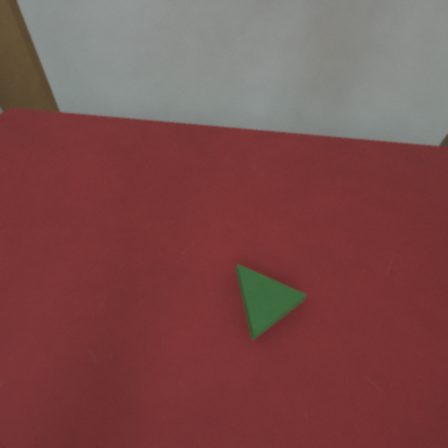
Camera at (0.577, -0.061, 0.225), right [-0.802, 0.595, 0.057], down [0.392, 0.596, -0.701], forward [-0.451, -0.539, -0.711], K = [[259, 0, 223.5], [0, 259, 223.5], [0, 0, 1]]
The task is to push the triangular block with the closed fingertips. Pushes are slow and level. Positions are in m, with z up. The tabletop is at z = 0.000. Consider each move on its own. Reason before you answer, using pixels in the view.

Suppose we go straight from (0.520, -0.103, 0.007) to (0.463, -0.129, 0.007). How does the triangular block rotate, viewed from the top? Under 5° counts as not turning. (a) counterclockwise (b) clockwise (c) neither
Center of mass: (264, 298)
Path: (234, 358) to (265, 295)
The line of the push goes through the center of mass.
The fingertip meets that side 52° from head-on, so it slides along it, and the force ends up right of the center of mass.
That turns it counterclockwise.
Answer: a

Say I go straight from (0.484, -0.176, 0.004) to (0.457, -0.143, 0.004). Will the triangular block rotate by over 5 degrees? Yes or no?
Center of mass: (264, 298)
Path: (217, 272) to (259, 283)
Looking along the push, its line passes 0.016 m left of the center of mass.
Pushing on the left turns it clockwise.
Answer: Yes
